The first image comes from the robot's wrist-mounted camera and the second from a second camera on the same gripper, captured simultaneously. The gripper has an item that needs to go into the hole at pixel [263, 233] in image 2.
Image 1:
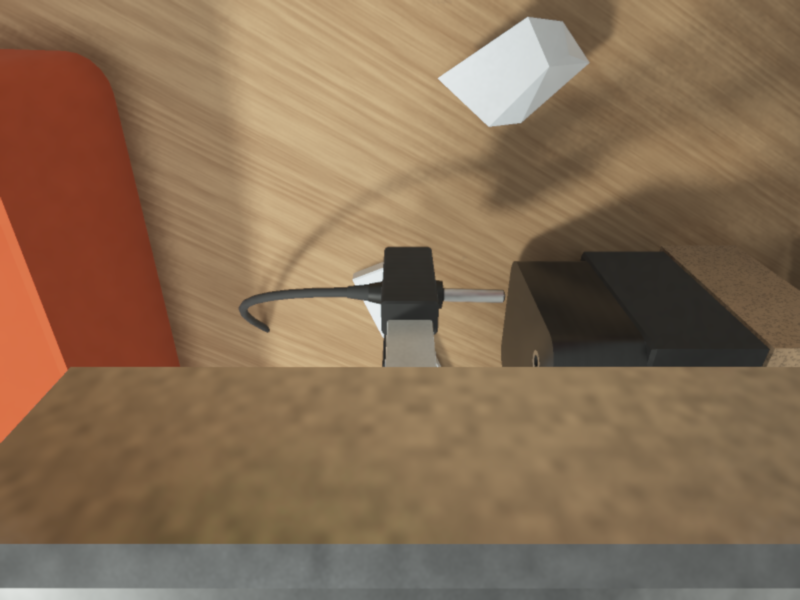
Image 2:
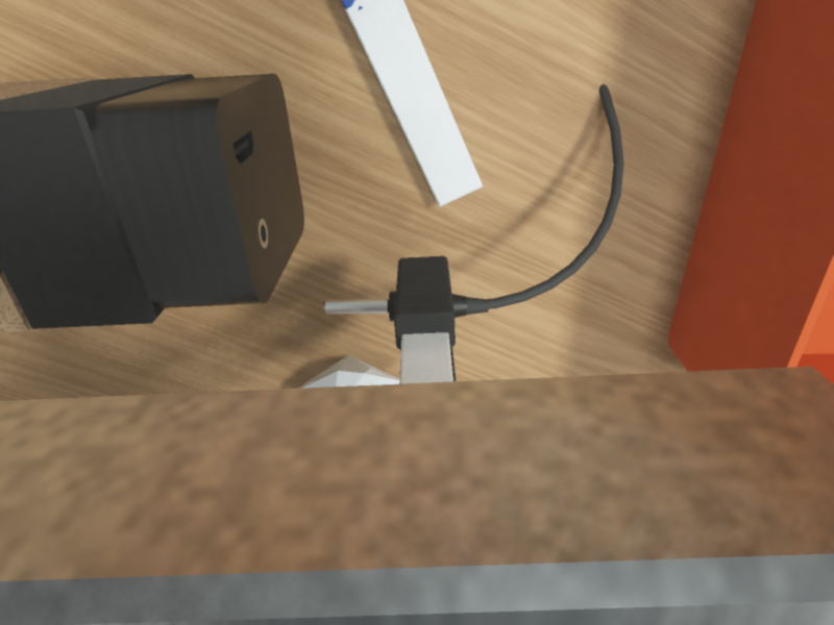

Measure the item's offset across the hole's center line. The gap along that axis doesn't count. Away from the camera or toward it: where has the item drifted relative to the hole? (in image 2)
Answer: Away from it
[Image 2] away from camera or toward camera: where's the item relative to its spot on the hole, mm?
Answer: away from camera, 10.8 mm
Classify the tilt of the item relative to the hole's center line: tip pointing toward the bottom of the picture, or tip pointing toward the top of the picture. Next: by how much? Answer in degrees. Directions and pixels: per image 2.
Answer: 2° up
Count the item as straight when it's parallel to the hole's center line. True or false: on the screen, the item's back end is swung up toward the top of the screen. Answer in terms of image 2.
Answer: False
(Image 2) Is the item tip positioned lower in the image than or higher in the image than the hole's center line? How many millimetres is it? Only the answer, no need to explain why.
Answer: 19.9 mm lower
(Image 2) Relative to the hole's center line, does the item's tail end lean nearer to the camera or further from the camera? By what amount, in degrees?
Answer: 0°
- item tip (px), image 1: x=504, y=296
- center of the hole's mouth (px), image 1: x=536, y=362
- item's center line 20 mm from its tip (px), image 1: x=434, y=294
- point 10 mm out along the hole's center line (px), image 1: x=503, y=362
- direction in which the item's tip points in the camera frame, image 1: [1.00, 0.03, 0.03]
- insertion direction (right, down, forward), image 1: [1.00, 0.00, 0.00]
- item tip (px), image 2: x=324, y=306
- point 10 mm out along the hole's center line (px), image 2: x=302, y=231
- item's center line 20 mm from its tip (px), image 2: x=397, y=306
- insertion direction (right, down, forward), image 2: [-1.00, 0.05, 0.03]
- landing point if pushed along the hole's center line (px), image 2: x=281, y=308
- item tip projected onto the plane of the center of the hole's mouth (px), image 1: x=545, y=296
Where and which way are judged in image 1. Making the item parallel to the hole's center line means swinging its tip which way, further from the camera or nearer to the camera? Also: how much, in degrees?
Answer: 2° nearer
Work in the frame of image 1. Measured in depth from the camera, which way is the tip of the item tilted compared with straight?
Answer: Away from the camera
